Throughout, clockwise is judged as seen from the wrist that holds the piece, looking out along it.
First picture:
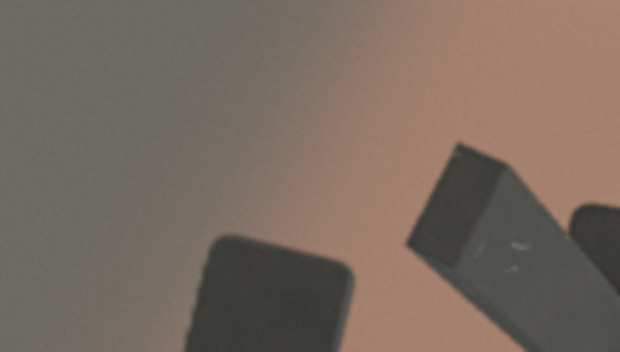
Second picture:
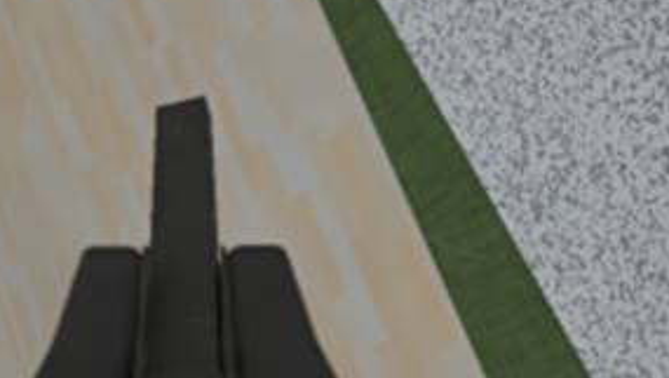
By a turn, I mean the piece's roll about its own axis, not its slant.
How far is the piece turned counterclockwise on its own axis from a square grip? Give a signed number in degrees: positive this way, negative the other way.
15
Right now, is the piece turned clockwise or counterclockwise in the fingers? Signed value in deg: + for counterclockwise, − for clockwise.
15
